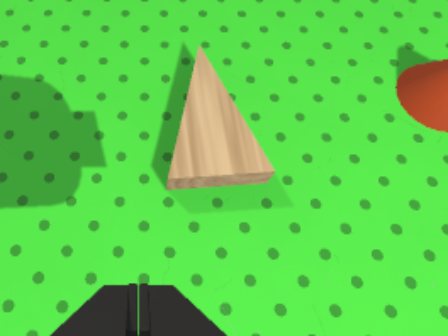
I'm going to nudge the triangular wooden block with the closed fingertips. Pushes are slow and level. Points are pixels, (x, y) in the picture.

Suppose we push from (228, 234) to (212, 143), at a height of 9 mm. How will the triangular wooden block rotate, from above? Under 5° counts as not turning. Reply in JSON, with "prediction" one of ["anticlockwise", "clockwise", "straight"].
{"prediction": "straight"}

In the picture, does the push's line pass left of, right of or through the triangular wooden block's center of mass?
Through it

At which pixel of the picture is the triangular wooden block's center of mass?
(211, 133)
